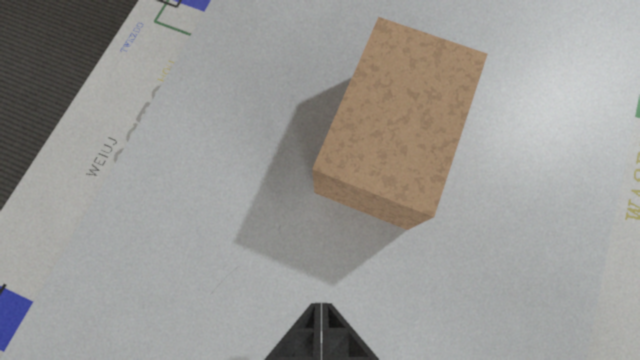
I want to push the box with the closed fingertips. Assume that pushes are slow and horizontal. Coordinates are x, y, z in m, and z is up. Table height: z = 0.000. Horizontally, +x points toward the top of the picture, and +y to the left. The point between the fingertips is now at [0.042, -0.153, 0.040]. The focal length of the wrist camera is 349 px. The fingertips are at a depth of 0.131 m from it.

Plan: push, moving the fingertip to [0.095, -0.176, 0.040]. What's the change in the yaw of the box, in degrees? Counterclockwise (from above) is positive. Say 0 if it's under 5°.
0

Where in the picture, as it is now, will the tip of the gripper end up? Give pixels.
[377, 177]
